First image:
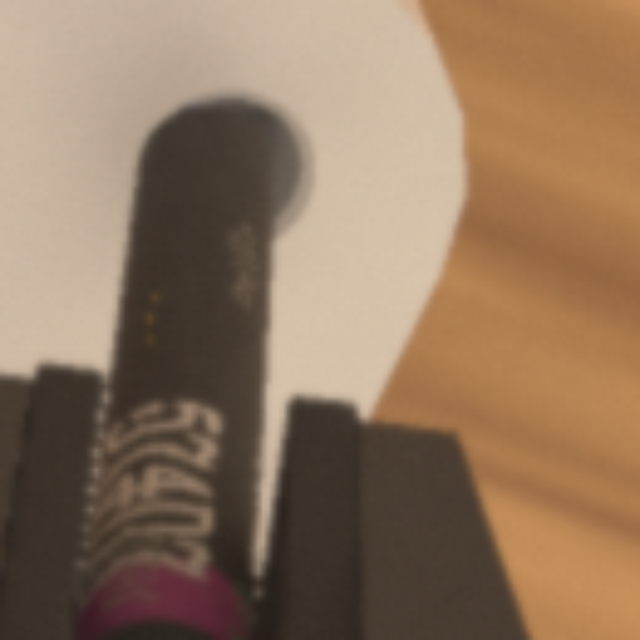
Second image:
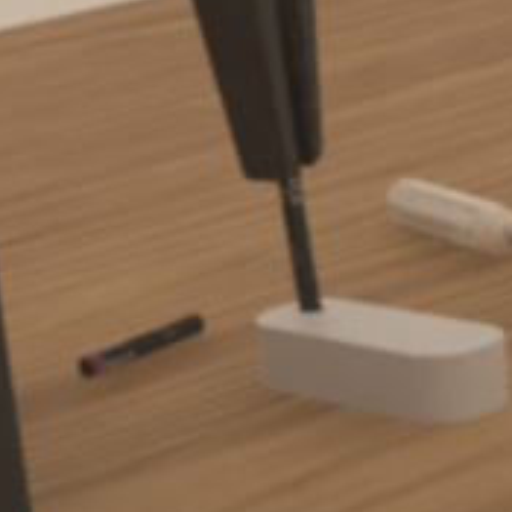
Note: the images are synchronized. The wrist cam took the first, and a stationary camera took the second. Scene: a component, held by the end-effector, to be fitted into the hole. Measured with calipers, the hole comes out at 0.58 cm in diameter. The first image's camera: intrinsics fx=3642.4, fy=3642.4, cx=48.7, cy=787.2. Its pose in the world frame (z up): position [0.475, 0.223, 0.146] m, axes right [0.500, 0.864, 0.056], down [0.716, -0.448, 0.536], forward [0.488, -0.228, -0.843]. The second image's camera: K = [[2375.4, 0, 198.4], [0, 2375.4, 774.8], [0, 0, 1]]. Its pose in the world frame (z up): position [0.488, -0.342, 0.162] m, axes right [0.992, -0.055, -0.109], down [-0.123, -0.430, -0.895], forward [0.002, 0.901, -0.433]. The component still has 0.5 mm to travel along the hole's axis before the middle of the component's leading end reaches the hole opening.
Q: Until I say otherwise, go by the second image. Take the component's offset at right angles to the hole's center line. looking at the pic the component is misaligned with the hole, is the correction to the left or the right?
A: to the right
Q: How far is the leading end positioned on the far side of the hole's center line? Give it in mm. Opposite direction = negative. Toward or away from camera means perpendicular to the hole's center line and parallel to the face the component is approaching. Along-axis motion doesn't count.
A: -0.7
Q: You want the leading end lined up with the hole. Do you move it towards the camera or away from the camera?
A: away
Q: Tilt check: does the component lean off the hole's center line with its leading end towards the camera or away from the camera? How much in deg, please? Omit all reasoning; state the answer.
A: 6° away
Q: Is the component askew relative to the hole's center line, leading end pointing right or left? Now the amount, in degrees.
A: 4° right
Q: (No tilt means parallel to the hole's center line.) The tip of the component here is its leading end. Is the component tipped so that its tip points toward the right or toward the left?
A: Its tip points toward the right.
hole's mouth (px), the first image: (228, 174)
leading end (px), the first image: (206, 172)
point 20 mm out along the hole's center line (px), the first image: (286, 406)
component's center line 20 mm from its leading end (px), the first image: (186, 394)
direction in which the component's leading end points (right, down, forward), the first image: [0.07, -0.52, 0.85]
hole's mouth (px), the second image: (313, 309)
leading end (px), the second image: (310, 308)
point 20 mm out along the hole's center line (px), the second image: (305, 225)
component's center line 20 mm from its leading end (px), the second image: (296, 227)
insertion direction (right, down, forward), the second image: [0.11, 0.89, 0.43]
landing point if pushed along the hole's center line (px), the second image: (310, 310)
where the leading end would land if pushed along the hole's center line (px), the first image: (205, 167)
